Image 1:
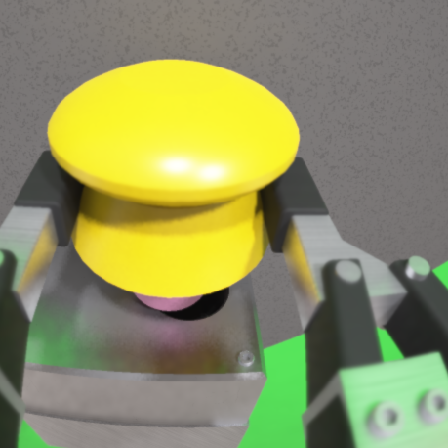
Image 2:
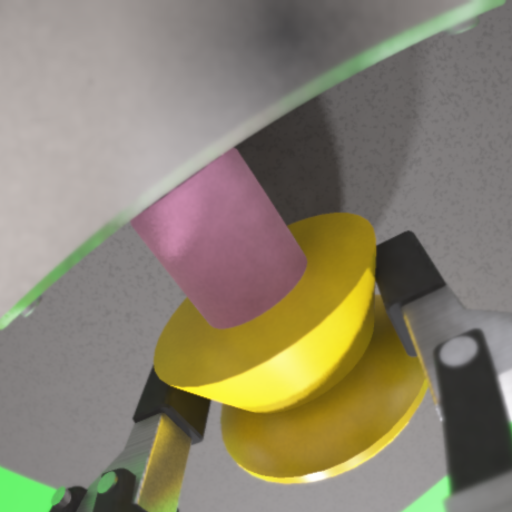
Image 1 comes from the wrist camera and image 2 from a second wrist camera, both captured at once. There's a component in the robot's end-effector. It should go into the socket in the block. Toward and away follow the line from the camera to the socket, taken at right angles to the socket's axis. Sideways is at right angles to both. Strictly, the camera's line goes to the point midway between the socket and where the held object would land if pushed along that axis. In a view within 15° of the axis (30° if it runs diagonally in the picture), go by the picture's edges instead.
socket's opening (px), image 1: (188, 287)
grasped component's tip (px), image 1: (168, 281)
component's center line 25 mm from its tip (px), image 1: (170, 218)
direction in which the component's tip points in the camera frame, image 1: [0.00, 0.83, 0.56]
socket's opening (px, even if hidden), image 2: (143, 186)
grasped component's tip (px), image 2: (178, 180)
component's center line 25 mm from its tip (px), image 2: (254, 285)
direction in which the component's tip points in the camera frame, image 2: [-0.52, -0.72, -0.46]
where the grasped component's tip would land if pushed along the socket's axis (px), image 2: (168, 167)
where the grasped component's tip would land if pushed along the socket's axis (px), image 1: (168, 287)

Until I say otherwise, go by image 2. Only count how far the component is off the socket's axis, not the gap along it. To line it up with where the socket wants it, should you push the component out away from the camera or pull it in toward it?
Push out

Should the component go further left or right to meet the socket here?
left

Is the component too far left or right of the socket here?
right

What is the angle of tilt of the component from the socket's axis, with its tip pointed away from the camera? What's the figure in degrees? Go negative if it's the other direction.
1

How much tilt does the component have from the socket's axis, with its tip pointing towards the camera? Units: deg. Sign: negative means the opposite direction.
-1

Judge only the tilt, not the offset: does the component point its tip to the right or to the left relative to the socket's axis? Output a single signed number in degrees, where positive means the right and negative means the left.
2

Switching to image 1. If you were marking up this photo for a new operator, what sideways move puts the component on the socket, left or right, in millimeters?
Right, 6.0 mm

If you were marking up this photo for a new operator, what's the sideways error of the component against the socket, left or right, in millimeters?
Left, 6.0 mm
